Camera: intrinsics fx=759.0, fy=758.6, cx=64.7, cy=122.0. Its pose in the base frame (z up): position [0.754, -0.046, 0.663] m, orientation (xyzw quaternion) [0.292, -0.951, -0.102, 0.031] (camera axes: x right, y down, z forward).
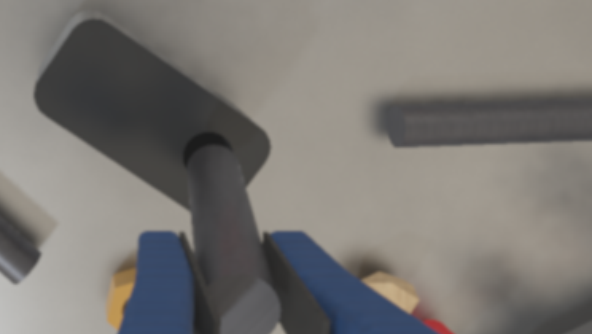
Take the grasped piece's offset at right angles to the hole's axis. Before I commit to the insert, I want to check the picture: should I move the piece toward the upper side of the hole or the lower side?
Move it toward the upper side in the picture.

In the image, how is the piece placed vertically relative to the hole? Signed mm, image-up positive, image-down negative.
-0.7 mm

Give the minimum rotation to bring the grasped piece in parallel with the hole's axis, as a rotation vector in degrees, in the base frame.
[7, -4, 0]

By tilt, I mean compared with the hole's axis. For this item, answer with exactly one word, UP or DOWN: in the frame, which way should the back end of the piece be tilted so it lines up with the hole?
UP

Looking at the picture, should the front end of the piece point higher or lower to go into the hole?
lower

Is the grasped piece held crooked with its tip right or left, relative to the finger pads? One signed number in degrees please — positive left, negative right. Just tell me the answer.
-7.4

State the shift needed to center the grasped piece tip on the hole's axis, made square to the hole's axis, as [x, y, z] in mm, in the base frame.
[-0.1, -0.9, 0.0]

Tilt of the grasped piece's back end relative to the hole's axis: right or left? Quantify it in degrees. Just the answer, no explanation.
7.3 degrees left

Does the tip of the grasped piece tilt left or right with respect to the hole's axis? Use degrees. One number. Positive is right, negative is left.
7.3
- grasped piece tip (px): [213, 169]
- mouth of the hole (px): [207, 156]
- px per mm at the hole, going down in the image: 3.8
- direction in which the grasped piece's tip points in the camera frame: [0.13, -0.26, 0.96]
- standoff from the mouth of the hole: 10.5 mm
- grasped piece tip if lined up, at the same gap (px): [215, 167]
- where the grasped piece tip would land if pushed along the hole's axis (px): [205, 158]
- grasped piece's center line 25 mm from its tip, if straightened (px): [236, 202]
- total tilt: 8.0 degrees
